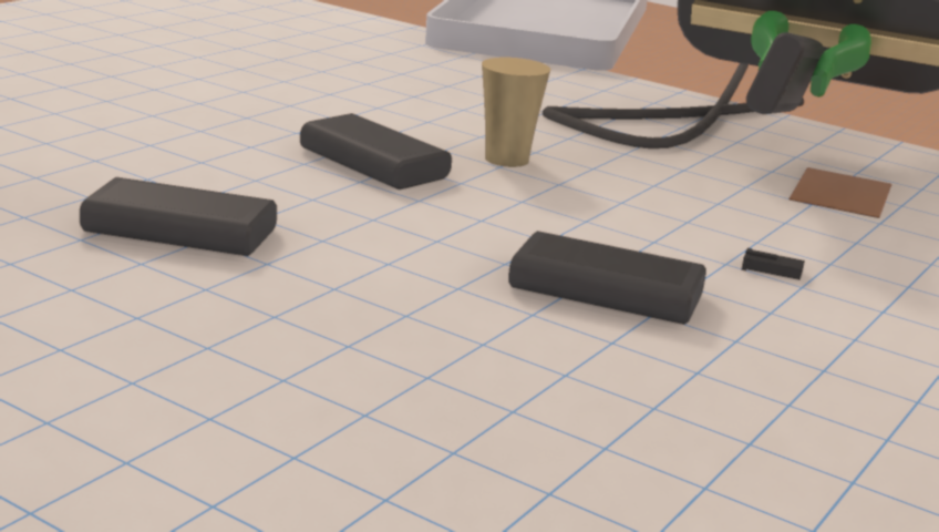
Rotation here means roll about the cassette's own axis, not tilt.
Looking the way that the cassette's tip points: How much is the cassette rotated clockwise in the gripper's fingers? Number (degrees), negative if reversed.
-15
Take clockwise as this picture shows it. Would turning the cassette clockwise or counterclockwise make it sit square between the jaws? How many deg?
counterclockwise, 15°
